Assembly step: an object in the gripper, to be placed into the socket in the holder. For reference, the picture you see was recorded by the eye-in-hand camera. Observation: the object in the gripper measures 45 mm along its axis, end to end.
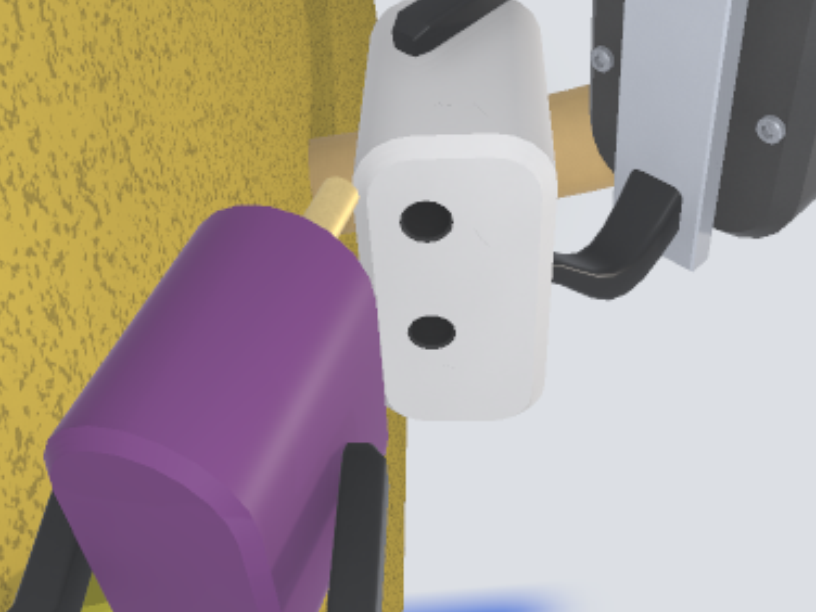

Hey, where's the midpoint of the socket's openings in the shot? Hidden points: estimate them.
x=429, y=280

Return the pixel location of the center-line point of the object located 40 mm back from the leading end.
x=196, y=537

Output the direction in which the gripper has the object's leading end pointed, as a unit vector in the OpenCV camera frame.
[0.34, -0.69, 0.64]

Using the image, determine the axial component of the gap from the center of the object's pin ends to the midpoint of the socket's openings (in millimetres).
7.2 mm

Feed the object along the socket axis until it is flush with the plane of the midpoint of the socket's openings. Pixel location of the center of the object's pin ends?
x=353, y=216

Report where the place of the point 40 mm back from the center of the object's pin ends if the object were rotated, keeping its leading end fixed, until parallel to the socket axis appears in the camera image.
x=313, y=551

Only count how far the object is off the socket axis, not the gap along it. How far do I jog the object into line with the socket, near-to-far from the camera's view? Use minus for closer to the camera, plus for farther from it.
+9.5 mm

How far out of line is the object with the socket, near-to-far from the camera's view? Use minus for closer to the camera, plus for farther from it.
-9.5 mm

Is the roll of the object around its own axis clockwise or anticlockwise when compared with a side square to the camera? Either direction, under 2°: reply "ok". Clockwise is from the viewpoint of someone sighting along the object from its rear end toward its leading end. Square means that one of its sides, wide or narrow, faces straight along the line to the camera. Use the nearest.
Anticlockwise

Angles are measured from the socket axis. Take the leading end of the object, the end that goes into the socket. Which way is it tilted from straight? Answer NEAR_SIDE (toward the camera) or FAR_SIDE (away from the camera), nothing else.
NEAR_SIDE

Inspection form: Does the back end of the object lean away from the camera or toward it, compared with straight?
The back end leans 3° away from the camera.

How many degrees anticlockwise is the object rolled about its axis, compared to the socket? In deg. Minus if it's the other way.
-1

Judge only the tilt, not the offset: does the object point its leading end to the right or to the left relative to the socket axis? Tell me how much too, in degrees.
Right, 16°
